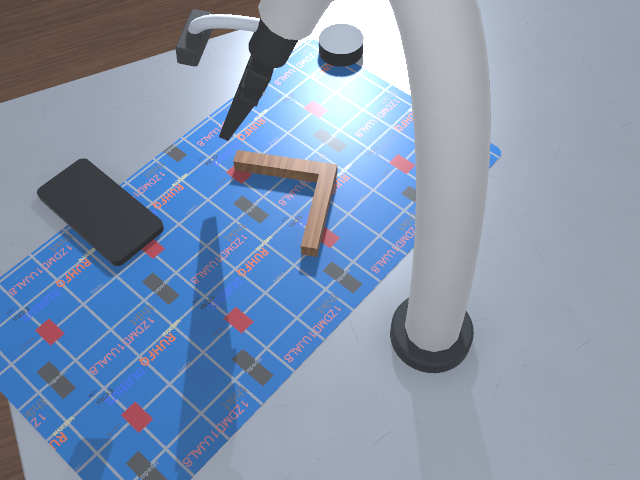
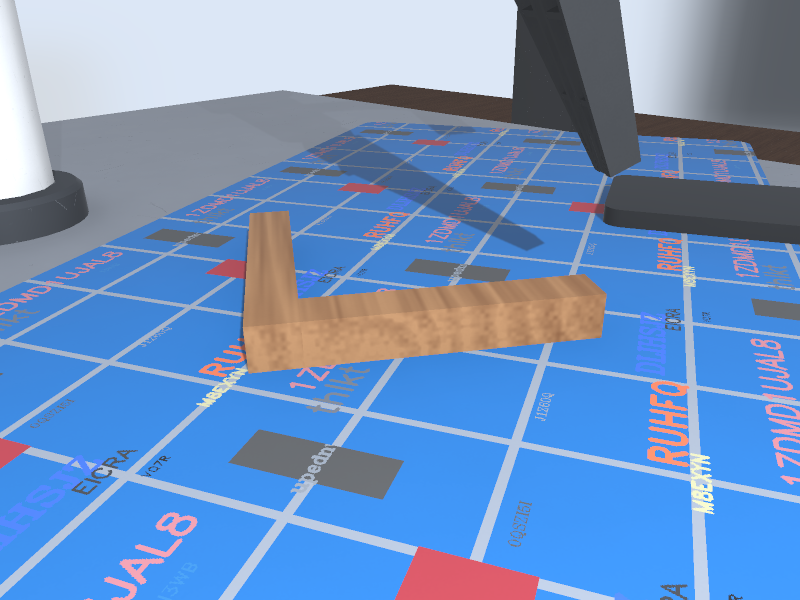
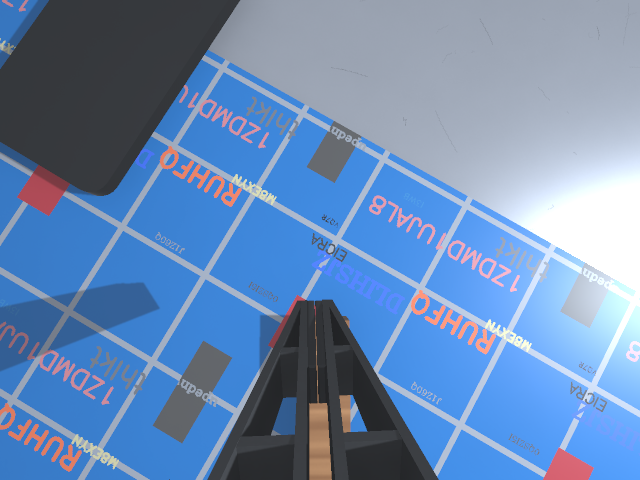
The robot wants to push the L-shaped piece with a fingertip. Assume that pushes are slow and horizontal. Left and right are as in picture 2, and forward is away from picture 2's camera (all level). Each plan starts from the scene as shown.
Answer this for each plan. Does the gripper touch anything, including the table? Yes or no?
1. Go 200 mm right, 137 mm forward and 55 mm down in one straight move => Yes
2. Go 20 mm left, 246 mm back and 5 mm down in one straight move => No
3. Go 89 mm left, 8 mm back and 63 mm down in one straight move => Yes
